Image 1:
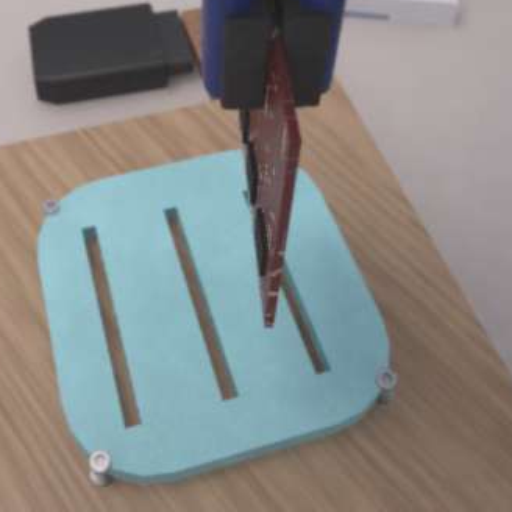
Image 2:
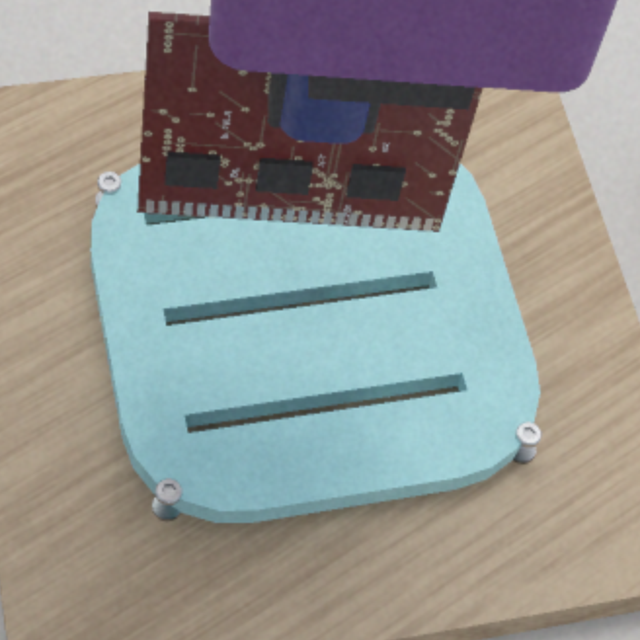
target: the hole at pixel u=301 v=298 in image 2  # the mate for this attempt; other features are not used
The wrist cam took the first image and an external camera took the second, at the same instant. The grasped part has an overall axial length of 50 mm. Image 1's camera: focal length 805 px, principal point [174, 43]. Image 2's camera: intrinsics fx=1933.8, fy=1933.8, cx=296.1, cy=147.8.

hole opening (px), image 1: [197, 294]
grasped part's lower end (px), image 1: [253, 209]
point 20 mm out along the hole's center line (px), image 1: [198, 247]
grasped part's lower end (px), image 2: [288, 218]
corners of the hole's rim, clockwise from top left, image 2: [162, 308], [432, 271], [437, 287], [166, 326]
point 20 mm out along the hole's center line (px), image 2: [313, 240]
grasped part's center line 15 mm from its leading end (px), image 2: [298, 166]
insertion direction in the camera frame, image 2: [-0.10, 0.56, 0.82]
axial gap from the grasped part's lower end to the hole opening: 42.2 mm
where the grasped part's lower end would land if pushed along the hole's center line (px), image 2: [266, 345]
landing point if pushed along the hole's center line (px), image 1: [243, 317]
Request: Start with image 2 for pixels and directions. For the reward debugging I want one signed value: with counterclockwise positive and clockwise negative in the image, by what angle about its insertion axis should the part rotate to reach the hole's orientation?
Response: 13°
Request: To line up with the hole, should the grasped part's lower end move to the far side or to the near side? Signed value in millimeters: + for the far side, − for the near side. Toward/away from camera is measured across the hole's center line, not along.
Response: +10.9
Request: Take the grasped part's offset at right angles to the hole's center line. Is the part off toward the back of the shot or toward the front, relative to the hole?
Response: Toward the front
